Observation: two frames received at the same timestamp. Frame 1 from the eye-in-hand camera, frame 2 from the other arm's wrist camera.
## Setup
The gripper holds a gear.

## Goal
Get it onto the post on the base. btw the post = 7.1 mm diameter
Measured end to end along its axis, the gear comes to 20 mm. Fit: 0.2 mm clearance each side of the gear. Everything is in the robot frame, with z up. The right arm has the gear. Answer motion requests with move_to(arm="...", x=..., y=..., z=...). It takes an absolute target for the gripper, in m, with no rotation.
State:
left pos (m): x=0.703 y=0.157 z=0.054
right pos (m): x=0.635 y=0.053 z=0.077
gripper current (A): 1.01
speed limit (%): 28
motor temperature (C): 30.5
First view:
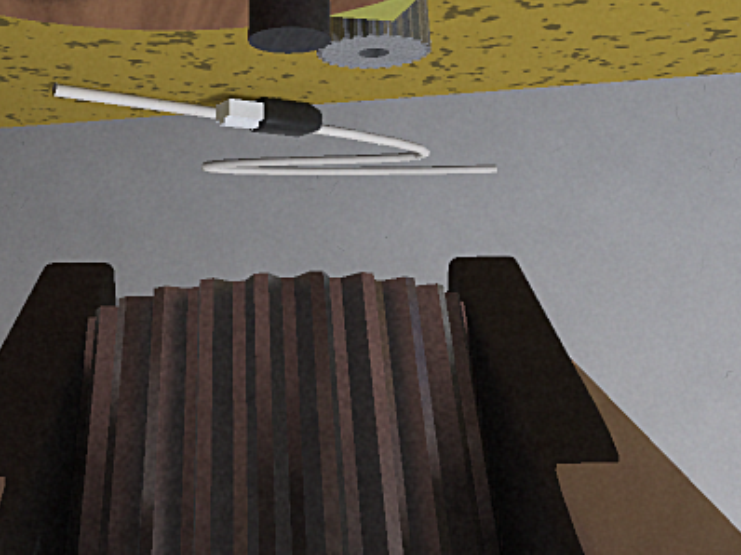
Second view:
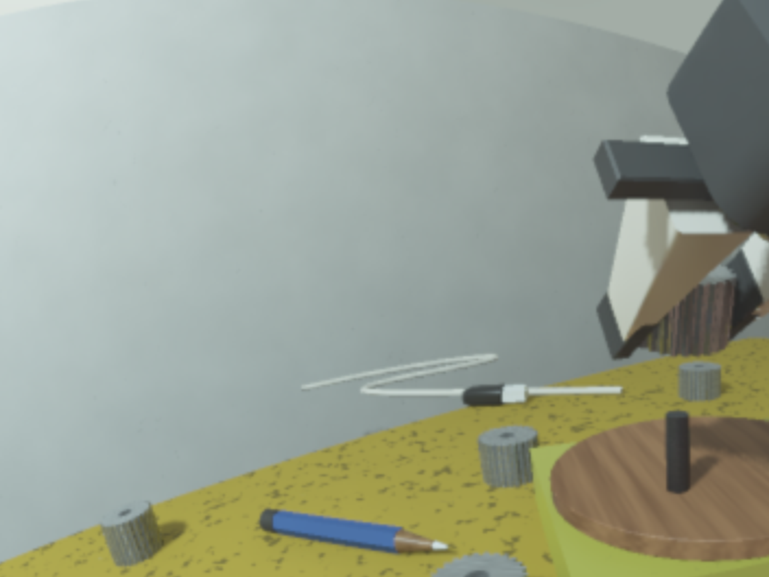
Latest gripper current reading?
1.01 A
